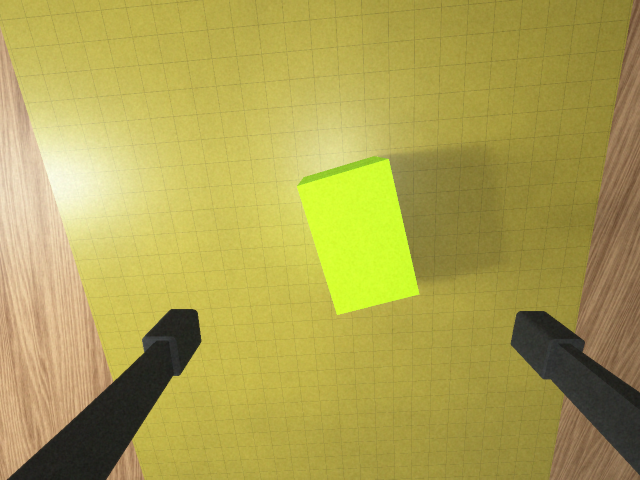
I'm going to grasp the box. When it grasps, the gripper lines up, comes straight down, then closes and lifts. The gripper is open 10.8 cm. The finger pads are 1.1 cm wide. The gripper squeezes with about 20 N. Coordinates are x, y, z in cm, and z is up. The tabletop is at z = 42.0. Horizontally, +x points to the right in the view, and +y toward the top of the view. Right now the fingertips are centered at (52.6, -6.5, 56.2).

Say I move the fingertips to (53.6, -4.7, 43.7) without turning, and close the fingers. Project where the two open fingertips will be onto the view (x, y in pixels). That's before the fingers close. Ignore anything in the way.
(278, 207) and (430, 207)

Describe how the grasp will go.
It's held firmly, and lifts cleanly.
